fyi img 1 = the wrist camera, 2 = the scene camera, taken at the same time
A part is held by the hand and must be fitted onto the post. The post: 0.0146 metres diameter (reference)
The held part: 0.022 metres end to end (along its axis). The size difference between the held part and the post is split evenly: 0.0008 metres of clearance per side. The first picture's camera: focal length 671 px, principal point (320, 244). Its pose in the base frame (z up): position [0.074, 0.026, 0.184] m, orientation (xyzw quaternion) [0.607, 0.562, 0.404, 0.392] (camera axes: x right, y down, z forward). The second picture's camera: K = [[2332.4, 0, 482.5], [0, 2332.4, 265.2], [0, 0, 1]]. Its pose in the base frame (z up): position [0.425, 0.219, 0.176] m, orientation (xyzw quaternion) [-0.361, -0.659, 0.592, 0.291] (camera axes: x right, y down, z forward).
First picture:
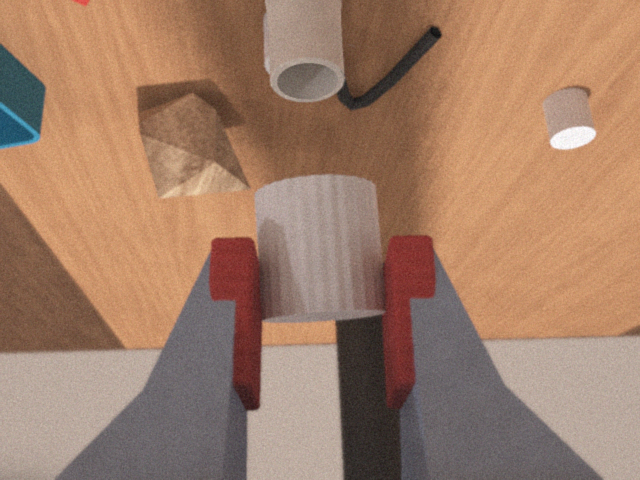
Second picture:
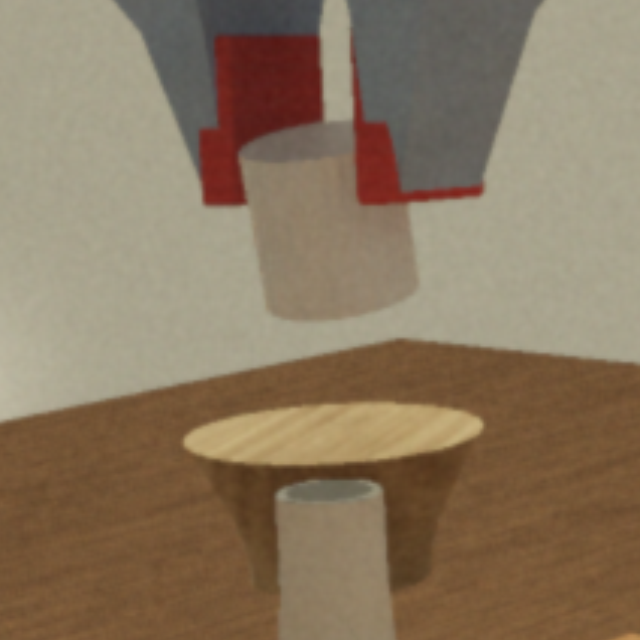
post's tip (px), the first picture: (307, 81)
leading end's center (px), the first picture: (315, 192)
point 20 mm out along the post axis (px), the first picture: (312, 173)
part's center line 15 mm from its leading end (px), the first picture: (321, 277)
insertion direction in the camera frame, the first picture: [-0.05, -0.93, 0.37]
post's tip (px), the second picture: (329, 490)
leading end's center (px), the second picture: (343, 295)
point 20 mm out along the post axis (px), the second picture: (321, 345)
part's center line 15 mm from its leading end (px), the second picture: (325, 189)
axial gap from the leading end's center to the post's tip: 26.2 mm
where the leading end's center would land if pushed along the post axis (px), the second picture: (352, 484)
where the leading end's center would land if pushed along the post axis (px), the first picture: (308, 67)
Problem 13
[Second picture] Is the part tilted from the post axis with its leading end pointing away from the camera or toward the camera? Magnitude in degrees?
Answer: 9° away
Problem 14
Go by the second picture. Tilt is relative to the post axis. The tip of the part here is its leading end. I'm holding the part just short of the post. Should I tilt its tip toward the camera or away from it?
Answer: Toward the camera.
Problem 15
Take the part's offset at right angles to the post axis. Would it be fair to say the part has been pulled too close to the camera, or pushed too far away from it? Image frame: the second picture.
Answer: pushed
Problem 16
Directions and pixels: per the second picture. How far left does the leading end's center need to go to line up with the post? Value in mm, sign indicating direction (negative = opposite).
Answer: 3.2
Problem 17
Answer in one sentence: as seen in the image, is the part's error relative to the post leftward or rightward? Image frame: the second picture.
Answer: Its error is rightward.
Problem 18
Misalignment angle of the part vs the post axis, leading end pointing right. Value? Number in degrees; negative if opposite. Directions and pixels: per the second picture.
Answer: 6
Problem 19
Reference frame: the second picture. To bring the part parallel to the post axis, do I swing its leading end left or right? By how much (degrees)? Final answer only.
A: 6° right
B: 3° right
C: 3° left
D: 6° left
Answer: D
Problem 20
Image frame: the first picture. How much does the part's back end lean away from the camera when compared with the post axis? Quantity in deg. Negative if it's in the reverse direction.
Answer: 11
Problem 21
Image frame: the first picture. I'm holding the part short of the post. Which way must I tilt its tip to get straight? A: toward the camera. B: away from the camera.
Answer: B
